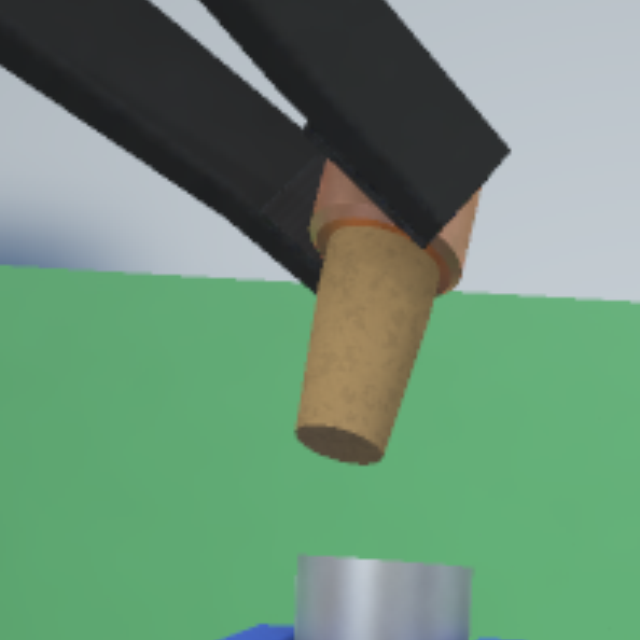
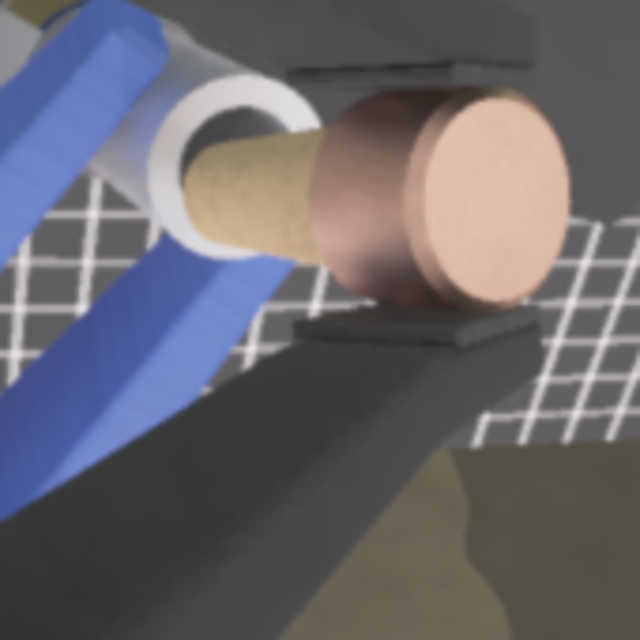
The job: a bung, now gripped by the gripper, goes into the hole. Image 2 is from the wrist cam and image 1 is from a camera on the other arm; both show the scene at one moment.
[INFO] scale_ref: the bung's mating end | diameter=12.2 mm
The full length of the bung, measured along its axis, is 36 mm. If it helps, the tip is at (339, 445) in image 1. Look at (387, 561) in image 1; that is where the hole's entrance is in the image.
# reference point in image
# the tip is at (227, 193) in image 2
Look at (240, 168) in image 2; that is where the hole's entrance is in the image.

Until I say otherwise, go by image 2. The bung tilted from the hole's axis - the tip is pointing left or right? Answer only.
left
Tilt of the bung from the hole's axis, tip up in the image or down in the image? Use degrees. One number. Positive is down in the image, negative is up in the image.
10
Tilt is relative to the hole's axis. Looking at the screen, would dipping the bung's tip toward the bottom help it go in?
No
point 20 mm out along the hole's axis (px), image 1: (395, 378)
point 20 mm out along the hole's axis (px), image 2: (317, 217)
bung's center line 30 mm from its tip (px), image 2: (445, 198)
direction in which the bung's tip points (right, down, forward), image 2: [-0.70, 0.01, 0.71]
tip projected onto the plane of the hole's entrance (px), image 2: (185, 165)
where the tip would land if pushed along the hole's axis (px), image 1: (334, 557)
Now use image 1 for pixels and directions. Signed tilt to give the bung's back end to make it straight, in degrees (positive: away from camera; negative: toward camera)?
-16°
